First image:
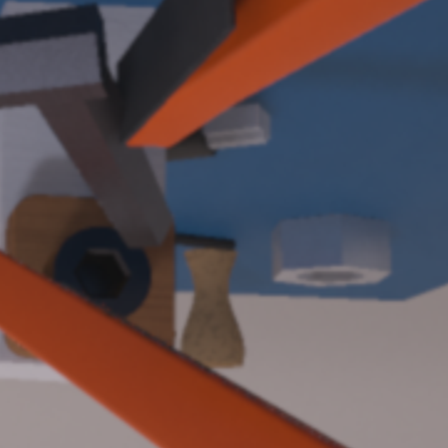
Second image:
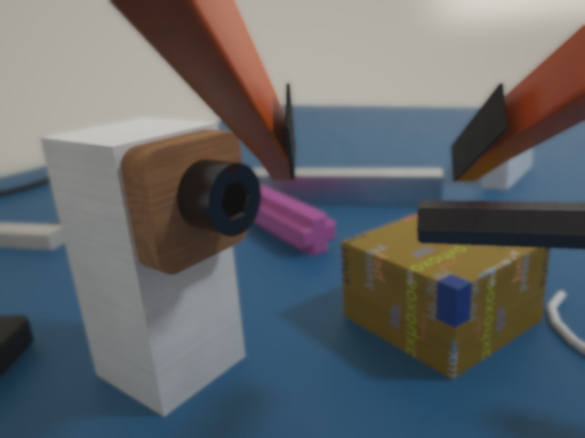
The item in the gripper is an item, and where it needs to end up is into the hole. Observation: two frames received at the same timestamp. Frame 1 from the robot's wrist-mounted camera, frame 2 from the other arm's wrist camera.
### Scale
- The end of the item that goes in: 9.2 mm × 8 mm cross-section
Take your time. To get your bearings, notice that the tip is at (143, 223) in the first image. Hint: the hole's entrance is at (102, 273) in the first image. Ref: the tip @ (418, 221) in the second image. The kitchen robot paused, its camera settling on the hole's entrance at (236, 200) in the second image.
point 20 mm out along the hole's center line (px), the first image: (129, 254)
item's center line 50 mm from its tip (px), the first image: (96, 135)
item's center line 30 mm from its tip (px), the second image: (577, 225)
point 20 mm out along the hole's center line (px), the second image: (297, 211)
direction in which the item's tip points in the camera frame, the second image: [-0.96, -0.02, 0.29]
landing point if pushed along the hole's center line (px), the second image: (249, 192)
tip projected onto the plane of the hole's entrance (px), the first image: (75, 275)
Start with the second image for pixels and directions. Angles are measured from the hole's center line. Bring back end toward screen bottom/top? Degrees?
Toward screen bottom, 9°
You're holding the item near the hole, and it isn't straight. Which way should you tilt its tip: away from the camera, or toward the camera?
away
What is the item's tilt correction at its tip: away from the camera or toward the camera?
The tip needs 20° away from the camera.
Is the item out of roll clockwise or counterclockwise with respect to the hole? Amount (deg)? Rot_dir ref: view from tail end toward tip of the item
counterclockwise, 3°
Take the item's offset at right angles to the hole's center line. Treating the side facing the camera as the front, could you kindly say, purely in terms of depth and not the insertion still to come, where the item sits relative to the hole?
Behind it
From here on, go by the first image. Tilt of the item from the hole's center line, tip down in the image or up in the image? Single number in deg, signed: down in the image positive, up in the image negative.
1
